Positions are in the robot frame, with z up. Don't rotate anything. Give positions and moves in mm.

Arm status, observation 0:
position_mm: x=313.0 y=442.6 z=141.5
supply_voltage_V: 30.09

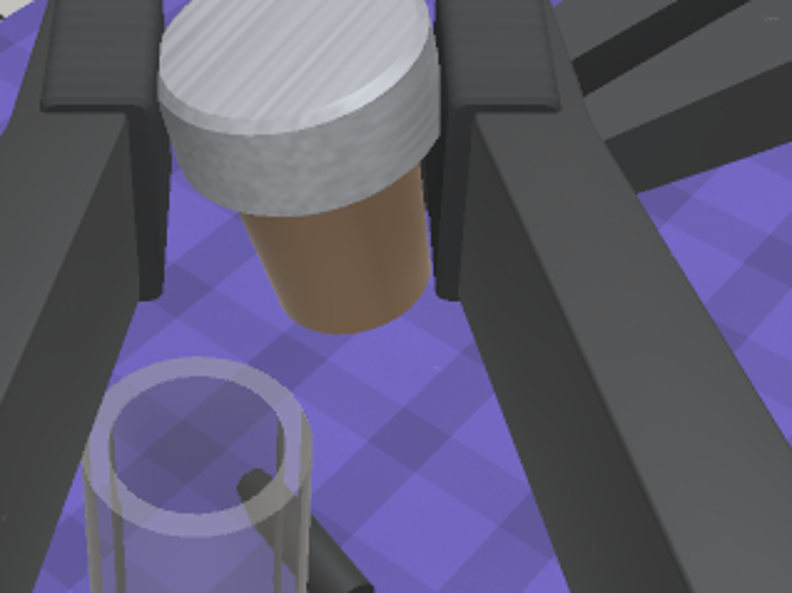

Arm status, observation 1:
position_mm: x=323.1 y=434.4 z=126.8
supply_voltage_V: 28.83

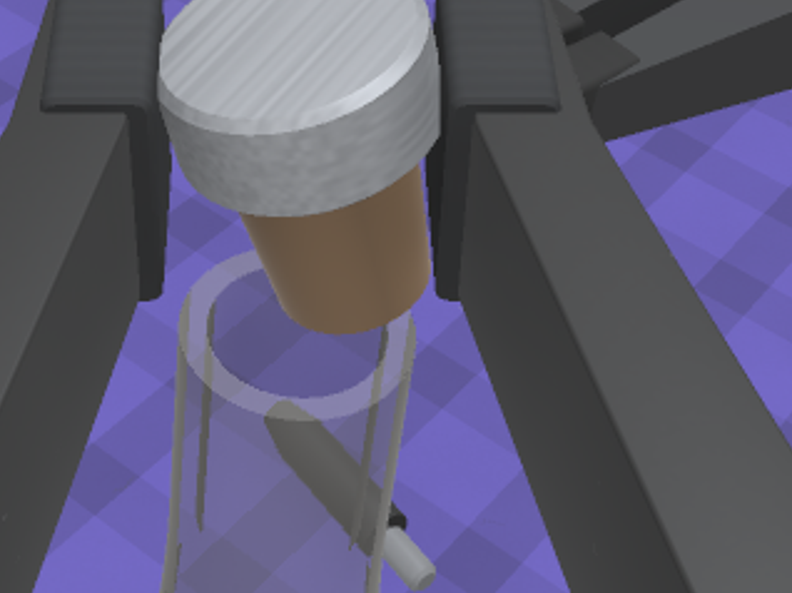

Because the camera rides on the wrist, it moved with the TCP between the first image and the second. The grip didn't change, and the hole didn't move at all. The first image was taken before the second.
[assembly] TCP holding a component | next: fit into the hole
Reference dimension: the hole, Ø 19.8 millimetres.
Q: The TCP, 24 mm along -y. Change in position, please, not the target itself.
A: x=0.0 y=-24.0 z=0.0
